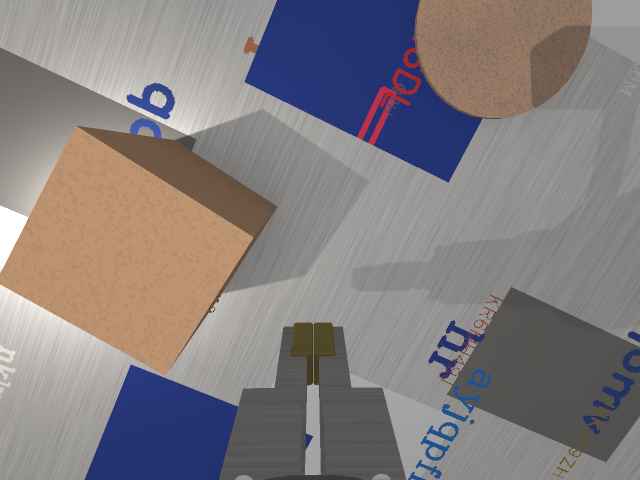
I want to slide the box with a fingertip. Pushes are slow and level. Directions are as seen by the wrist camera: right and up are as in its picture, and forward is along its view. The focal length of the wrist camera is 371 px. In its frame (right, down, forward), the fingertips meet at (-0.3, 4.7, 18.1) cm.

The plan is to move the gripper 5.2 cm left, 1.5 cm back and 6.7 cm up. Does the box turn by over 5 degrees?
Yes.

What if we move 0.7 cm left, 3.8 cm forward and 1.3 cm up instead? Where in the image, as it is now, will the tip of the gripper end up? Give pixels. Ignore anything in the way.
(302, 298)

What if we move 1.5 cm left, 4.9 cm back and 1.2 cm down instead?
(268, 405)

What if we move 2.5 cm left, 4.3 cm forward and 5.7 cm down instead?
(272, 413)

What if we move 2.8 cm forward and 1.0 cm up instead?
(313, 306)
